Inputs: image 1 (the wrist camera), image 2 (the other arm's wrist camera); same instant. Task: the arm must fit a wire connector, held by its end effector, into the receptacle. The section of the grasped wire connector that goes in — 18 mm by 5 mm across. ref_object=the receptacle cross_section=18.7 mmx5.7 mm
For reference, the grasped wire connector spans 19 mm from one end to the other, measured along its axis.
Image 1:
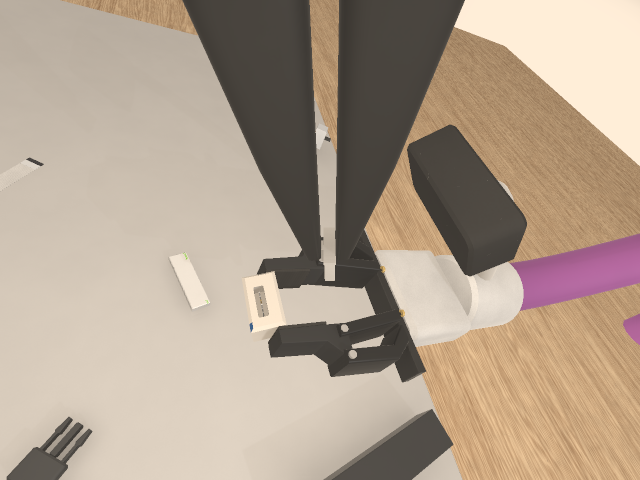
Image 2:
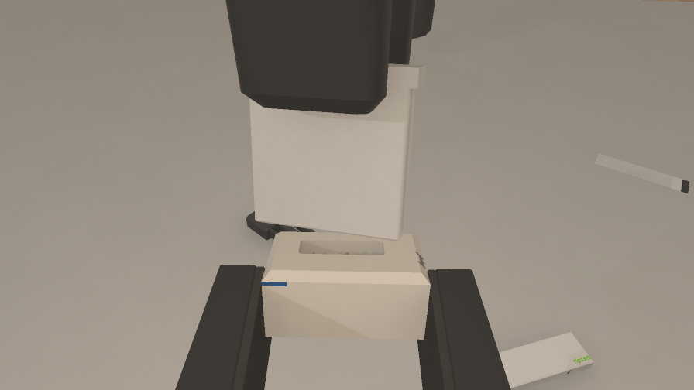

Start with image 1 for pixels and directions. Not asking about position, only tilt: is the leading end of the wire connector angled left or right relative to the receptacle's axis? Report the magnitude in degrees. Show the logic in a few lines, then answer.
Leading end at (329, 265)
10 mm back along its center line: (329, 254)
If it were straight, that would be at (331, 254)
The difference has a component of 2.0 px left
At about 2.06 px/mm, that's 2.0 / 2.06 = 1.0 mm
Its back end leans asin(1.0 / 10) = 6° that way, so its leading end points right
Answer: 6° right
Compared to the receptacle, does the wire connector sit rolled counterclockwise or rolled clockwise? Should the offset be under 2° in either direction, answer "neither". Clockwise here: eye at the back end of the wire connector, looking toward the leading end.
Clockwise
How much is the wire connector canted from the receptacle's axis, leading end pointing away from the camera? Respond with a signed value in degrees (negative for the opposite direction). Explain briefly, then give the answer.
Leading end at (329, 265)
10 mm back along its center line: (329, 254)
If it were straight, that would be at (331, 254)
The difference has a component of 0.3 px towards the camera
At about 1.74 px/mm, that's 0.3 / 1.74 = 0.2 mm
Its back end leans asin(0.2 / 10) = 1° that way, so its leading end points away from the camera
Answer: 1
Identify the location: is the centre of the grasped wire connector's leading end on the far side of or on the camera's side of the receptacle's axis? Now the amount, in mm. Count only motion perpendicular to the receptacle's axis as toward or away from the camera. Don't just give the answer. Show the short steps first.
Image 1: leading end at (329, 265), receptacle at (261, 301)
Image 2: leading end at (330, 224), receptacle at (341, 247)
Let g be the gap along the axis, d the offset away from image 1's camera, and s the offset to the right in image 1
s ≈ 36.0 mm
In image 1 it looks 10.4 mm out along the axis: 0.44 g + 0.88 d - 0.2 s = 10.4
In image 2 it looks 2.8 mm out along the axis: 0.85 g - 0.12 d - 0.51 s = 2.8
Solving: g = 25.9 mm, d = 7.1 mm
Answer: 7.1 mm to the far side
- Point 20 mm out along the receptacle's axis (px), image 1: (257, 283)
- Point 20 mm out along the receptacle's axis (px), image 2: (343, 162)
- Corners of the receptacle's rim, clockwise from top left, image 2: (300, 239), (383, 241), (384, 255), (298, 253)
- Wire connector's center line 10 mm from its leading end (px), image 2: (331, 143)
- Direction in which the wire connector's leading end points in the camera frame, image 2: [-0.03, 0.94, 0.33]
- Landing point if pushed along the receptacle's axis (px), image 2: (329, 378)
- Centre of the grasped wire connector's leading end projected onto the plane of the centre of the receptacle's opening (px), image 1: (325, 288)
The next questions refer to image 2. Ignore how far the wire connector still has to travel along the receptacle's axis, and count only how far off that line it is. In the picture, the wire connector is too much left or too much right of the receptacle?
Too much left
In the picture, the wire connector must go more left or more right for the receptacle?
More right
